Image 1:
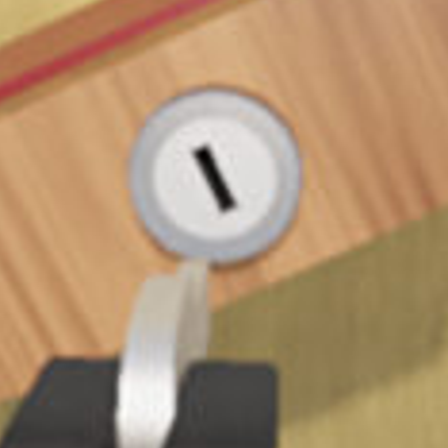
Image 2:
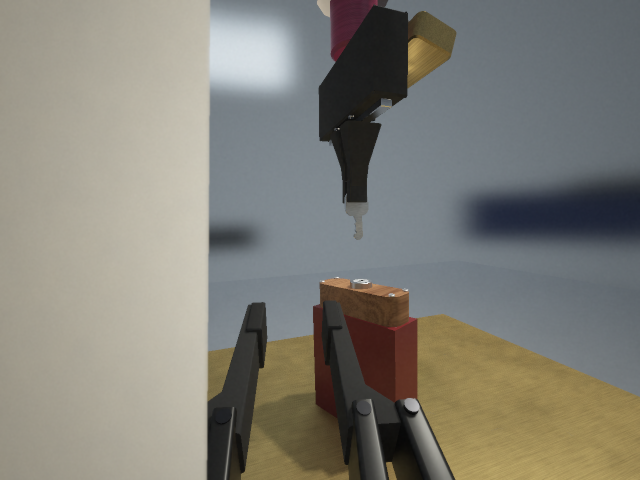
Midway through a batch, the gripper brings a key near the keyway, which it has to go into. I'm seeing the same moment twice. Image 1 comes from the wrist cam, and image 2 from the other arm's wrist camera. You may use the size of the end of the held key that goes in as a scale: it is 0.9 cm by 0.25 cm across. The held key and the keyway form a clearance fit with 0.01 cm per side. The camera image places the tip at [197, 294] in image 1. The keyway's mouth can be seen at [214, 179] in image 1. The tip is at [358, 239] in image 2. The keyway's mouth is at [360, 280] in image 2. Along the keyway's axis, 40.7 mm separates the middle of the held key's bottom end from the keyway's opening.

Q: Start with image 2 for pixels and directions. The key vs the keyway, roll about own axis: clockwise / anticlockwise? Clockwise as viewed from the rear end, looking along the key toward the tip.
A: clockwise
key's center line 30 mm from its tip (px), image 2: [356, 208]

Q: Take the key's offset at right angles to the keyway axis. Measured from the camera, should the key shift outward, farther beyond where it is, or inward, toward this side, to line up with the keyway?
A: Outward

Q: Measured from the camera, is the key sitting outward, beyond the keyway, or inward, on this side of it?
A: Inward
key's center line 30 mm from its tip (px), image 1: [167, 413]

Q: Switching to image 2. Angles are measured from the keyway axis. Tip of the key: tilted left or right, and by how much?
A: Right by 2°

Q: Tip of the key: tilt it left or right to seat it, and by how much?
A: Left by 2°
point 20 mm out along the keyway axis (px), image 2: [360, 260]
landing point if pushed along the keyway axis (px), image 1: [224, 199]
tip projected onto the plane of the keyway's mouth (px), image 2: [359, 281]
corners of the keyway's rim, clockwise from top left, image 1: [188, 150], [208, 141], [240, 207], [220, 216]
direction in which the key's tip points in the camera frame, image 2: [0.06, 0.99, 0.09]
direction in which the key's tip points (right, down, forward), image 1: [0.00, -0.33, 0.95]
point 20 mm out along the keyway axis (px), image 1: [201, 218]

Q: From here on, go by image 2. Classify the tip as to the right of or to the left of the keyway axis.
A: left
